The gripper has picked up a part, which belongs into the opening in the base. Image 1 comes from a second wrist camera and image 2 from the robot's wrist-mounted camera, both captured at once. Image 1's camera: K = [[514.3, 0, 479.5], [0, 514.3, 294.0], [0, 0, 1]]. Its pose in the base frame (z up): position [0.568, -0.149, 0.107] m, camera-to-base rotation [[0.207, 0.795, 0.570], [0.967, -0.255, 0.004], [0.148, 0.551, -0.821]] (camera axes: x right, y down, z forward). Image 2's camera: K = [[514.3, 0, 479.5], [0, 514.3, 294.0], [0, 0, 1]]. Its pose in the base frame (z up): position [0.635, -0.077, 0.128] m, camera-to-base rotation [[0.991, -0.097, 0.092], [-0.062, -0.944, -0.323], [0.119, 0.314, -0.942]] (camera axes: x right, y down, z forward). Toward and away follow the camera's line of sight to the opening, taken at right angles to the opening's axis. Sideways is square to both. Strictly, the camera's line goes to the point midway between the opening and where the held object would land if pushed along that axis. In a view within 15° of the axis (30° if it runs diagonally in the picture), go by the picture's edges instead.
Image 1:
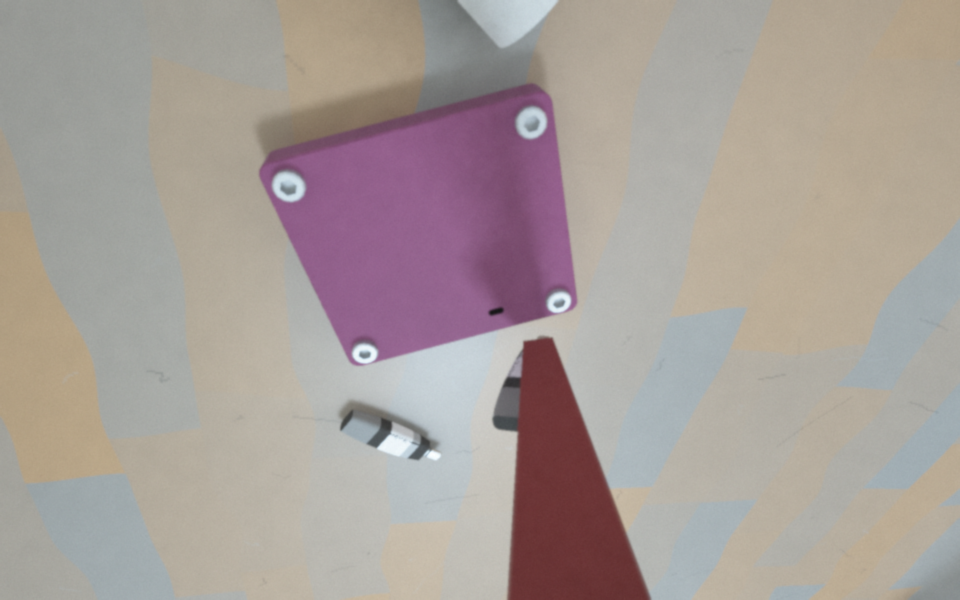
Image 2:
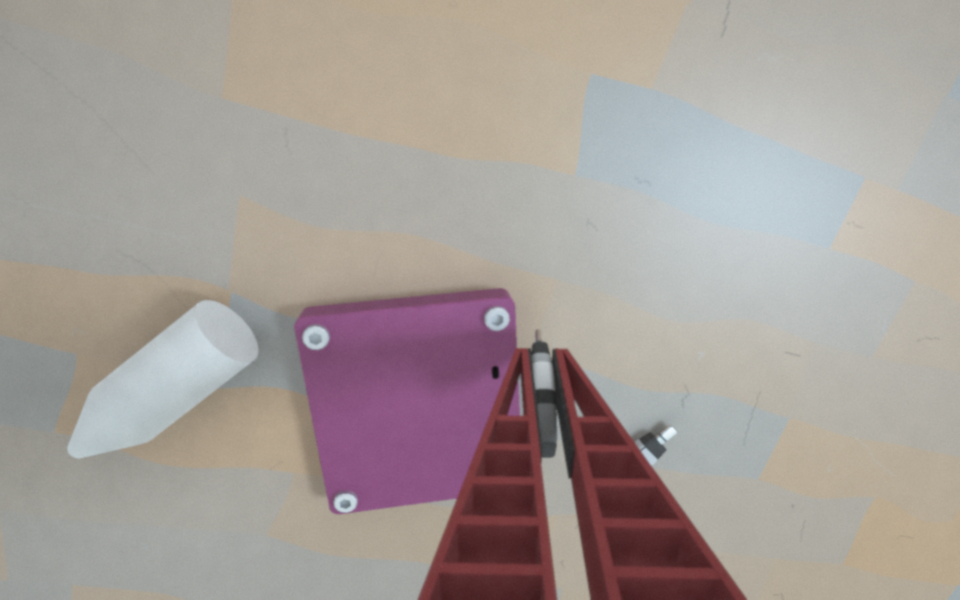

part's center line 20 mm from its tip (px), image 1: (526, 381)
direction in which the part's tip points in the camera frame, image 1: [0.33, -0.48, 0.82]
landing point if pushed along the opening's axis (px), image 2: (537, 331)
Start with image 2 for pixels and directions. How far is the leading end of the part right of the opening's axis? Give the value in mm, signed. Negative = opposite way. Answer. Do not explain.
15.4
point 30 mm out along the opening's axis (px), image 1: (519, 390)
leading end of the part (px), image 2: (537, 333)
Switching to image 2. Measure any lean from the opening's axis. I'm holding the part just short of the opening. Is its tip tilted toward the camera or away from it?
Toward the camera.
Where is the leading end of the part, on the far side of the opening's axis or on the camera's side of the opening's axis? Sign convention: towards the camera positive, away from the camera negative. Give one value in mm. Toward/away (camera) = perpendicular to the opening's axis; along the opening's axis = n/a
6.5
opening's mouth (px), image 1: (496, 311)
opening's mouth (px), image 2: (495, 372)
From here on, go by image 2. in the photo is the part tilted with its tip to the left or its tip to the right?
right
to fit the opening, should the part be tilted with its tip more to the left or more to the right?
left
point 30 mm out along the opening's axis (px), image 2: (514, 431)
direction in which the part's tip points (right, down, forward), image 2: [0.02, -0.71, 0.71]
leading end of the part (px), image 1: (544, 338)
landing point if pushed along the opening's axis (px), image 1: (543, 335)
